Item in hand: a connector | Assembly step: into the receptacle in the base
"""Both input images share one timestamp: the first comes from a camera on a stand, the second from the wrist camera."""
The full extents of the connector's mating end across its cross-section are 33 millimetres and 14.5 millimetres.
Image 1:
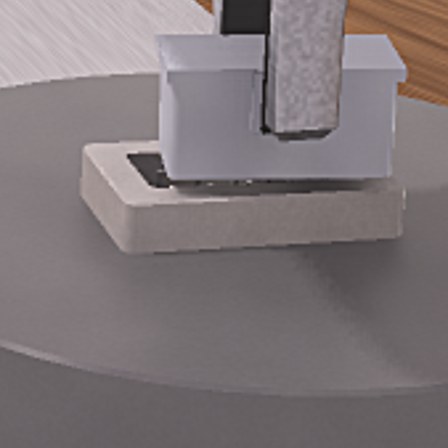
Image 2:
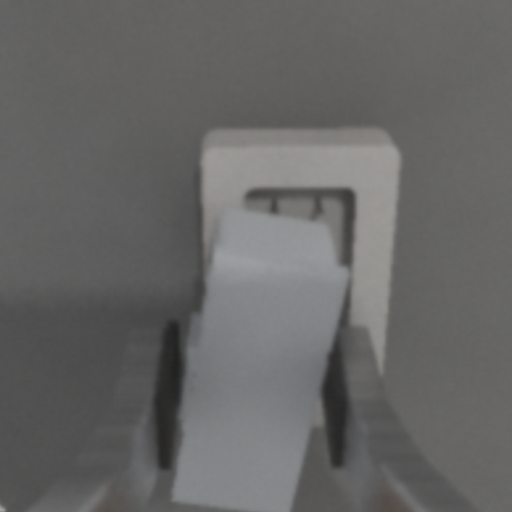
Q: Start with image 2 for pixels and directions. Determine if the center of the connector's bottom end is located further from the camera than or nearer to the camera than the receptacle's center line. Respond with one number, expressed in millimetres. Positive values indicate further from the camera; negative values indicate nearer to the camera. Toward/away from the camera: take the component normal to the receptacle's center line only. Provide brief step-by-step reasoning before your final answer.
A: Image 2: leading end at (253, 326), receptacle at (297, 300)
Image 1: leading end at (273, 161), receptacle at (243, 165)
Let g be the gap along the axis, d the offset away from image 2's camera, and s the offset to the right in image 2
s ≈ -6.4 mm
In image 2 it looks 2.6 mm out along the axis: 0.48 g + 0.87 d + 0.05 s = 2.6
In image 1 it looks 1.0 mm out along the axis: 0.94 g + 0.15 d + 0.31 s = 1.0
Solving: g = 2.9 mm, d = 1.8 mm
Answer: +1.8
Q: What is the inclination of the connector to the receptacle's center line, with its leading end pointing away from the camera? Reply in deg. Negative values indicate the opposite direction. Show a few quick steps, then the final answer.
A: Leading end at (253, 326)
10 mm back along its center line: (254, 364)
If it were straight, that would be at (256, 367)
The difference has a component of 2.5 px nearer to the camera
At about 6.7 px/mm, that's 2.5 / 6.7 = 0.4 mm
Its tail end leans asin(0.4 / 10) = 2° that way, so its leading end points further from the camera
Answer: +2
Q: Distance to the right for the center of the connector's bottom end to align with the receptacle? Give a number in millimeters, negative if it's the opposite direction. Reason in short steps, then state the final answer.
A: Leading end at (253, 326), receptacle at (297, 300)
Gap along the axis ≈ 2.9 mm
Pushed straight in, it lands at (253, 316)
Its miss has a component of 46.0 px to the left
Scale that way ≈ 7.21 px/mm
Offset = 46.0 / 7.21 = 6.4 mm
Answer: +6.4
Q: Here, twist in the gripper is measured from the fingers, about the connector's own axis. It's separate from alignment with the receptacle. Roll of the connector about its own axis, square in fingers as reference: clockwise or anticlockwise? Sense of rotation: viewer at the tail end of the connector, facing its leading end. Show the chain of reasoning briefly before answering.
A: Across its leading end, its midline runs from (201, 318) to (305, 334)
Square in the fingers, that would run from (200, 327) to (306, 326)
So it's rolled about 10° clockwise
Answer: Clockwise
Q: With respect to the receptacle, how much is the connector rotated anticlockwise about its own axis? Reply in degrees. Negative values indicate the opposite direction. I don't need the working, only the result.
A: -10
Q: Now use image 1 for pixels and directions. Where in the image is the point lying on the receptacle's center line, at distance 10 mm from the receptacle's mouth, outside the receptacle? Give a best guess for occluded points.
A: (248, 102)
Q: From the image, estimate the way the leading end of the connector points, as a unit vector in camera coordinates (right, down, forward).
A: [-0.05, 0.90, 0.43]
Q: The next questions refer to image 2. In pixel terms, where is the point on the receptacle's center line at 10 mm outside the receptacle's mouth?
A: (303, 338)
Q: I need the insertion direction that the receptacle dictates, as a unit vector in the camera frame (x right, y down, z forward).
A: [-0.04, -0.47, 0.88]
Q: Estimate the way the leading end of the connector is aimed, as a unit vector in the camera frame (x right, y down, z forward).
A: [-0.02, -0.44, 0.90]
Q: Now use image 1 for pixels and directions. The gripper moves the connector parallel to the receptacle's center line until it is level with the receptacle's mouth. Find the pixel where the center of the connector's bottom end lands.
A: (271, 179)
